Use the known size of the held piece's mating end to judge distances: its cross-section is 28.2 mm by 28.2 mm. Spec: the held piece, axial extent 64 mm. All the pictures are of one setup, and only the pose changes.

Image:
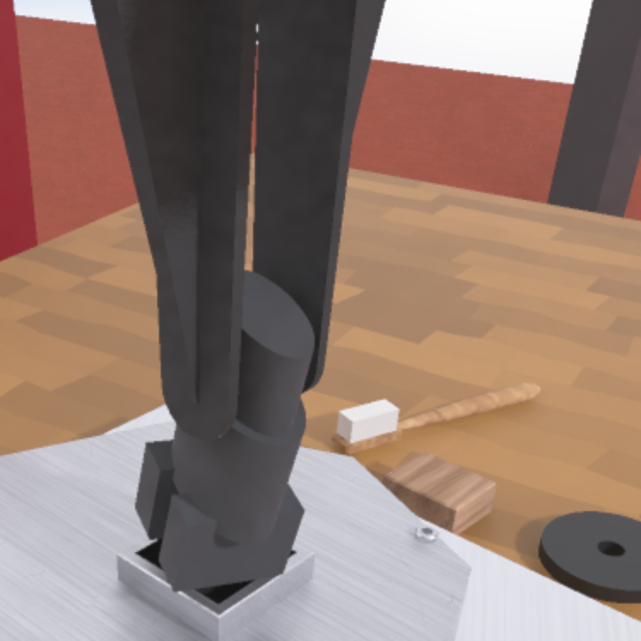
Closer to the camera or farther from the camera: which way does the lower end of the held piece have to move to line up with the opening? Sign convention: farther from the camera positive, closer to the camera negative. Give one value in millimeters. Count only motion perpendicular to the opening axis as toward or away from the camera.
2.2
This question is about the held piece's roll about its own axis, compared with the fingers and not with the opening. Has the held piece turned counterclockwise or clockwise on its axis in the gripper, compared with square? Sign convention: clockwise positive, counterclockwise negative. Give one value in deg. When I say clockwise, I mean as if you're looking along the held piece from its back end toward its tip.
24
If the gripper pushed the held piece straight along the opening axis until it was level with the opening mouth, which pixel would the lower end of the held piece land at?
(206, 557)
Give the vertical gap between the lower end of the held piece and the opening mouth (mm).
4.1

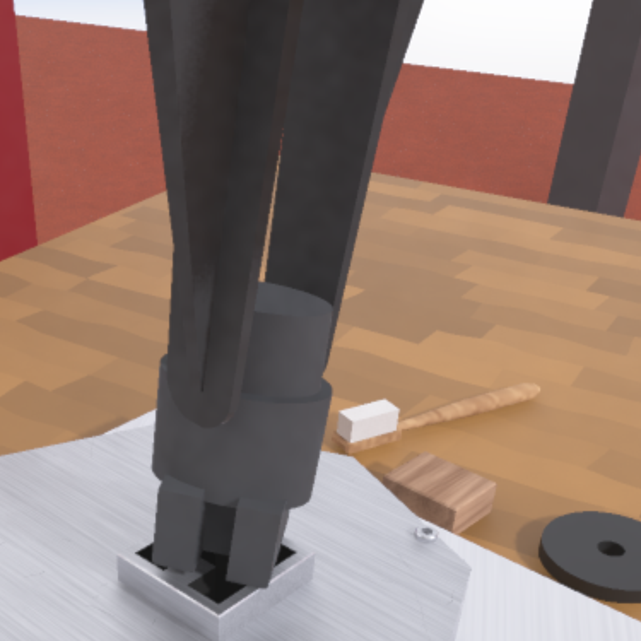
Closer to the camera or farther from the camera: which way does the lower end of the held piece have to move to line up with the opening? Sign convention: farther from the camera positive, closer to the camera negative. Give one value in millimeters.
-1.5
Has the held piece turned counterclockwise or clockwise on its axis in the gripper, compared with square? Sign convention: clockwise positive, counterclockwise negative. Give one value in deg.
-31
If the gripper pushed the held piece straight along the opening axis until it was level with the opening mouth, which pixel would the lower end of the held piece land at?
(221, 549)
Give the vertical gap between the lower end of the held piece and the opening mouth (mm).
1.5

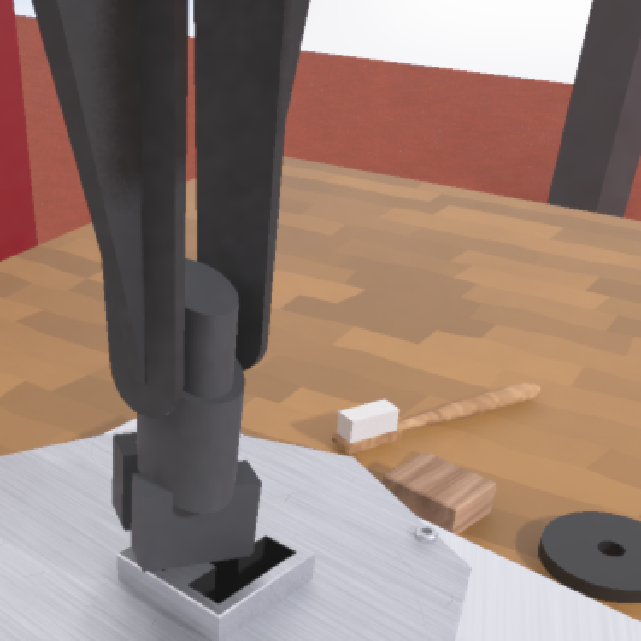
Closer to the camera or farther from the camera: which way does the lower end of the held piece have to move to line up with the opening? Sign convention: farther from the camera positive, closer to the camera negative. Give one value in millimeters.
-6.9
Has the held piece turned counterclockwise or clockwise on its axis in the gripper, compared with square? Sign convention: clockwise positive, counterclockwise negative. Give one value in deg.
32
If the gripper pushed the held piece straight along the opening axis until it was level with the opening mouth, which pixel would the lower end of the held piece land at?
(180, 536)
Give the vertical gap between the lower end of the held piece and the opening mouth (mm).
1.1

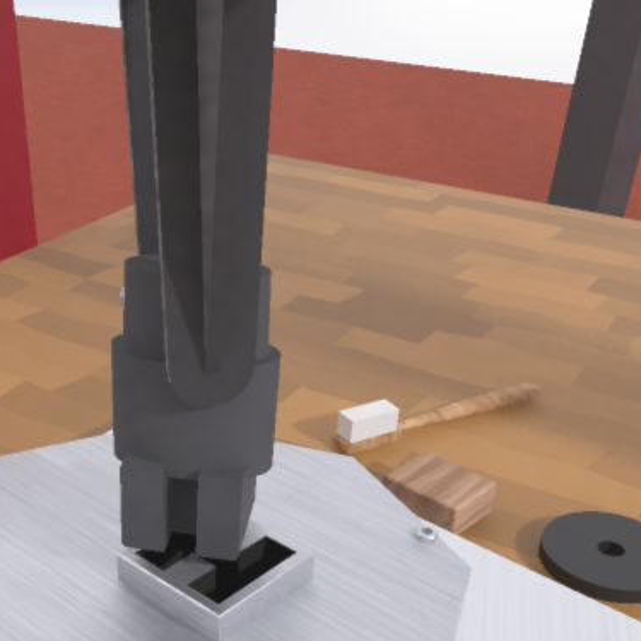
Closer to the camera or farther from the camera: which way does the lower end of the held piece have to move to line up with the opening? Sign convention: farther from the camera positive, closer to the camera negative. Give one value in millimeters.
-6.2
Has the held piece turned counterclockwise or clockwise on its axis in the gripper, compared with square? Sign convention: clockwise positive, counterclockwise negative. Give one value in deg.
24
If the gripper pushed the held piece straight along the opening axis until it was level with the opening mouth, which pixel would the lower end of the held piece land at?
(190, 537)
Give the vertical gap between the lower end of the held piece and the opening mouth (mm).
3.7

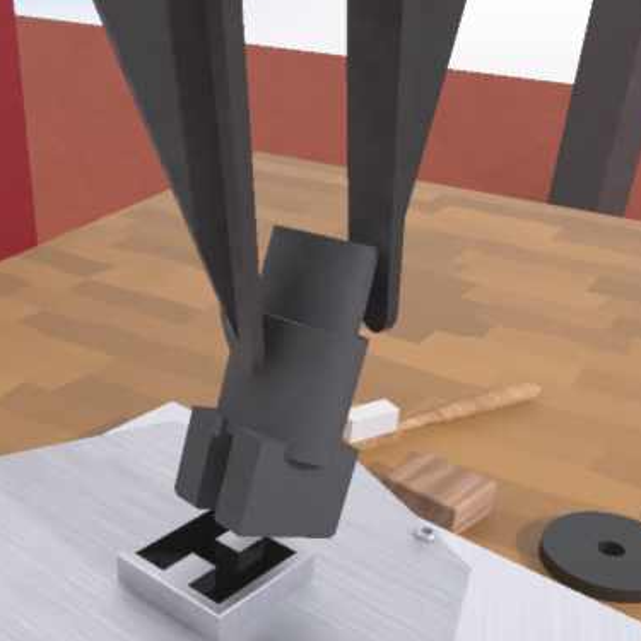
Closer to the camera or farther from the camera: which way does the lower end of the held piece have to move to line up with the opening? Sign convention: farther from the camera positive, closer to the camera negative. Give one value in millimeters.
1.4
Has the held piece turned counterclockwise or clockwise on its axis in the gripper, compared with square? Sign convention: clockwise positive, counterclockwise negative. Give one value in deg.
-15
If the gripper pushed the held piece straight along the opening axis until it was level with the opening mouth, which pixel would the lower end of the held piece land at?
(250, 557)
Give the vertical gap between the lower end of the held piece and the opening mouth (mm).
12.0

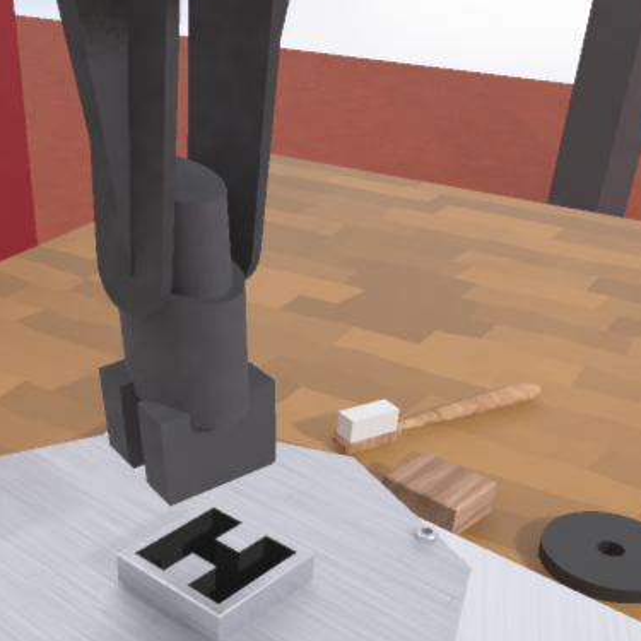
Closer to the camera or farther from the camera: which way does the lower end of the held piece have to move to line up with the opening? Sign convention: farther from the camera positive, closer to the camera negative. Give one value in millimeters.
-3.1
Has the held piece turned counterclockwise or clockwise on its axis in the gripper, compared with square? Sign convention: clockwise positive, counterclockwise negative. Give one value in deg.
15
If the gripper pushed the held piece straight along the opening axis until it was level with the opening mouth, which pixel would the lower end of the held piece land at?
(191, 545)
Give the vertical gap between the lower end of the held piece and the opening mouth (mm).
25.3

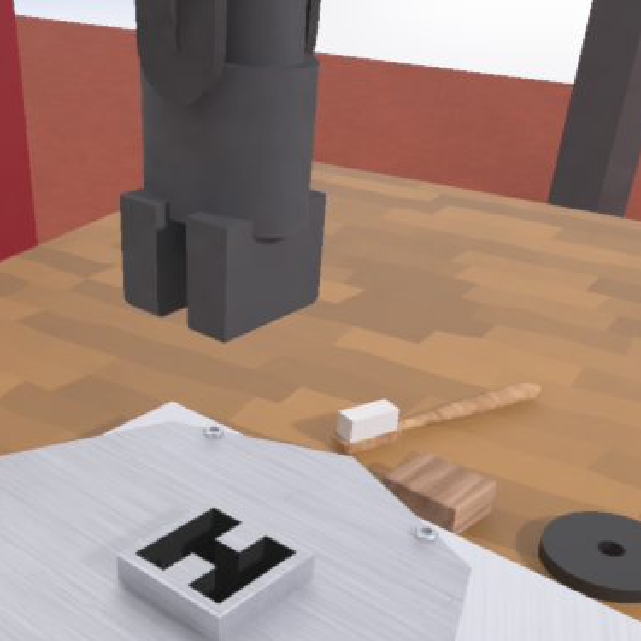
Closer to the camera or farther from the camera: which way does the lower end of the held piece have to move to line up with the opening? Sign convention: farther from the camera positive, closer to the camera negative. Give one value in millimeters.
0.0
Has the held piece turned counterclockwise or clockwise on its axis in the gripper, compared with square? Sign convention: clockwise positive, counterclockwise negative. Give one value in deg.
0
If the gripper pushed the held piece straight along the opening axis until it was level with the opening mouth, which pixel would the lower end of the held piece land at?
(215, 552)
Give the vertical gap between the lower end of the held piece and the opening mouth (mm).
63.6

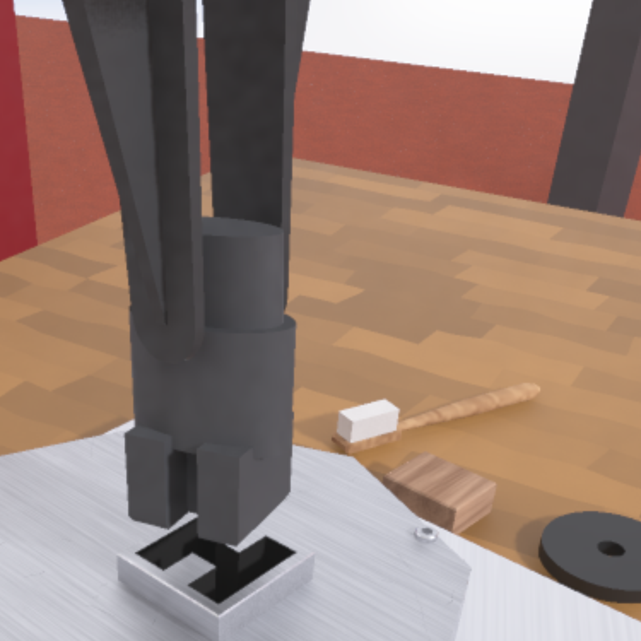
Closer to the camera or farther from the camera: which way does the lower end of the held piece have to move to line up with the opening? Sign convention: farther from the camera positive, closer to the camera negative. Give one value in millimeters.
1.6
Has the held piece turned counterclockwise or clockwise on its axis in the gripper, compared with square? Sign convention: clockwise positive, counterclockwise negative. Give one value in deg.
-16
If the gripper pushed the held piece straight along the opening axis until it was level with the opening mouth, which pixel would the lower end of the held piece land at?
(210, 556)
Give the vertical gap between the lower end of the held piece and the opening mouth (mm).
14.0
